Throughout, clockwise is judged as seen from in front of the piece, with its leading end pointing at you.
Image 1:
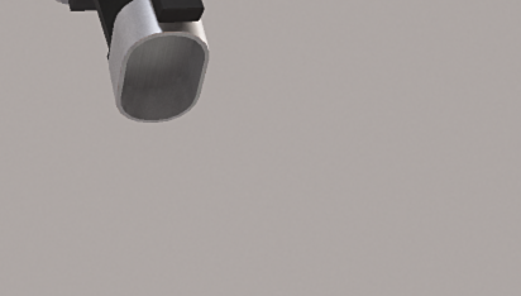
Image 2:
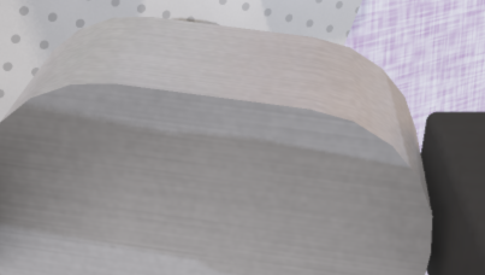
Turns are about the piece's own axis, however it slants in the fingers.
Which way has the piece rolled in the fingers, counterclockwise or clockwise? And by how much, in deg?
Counterclockwise, 5°

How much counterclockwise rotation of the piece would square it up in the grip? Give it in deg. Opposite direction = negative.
-5
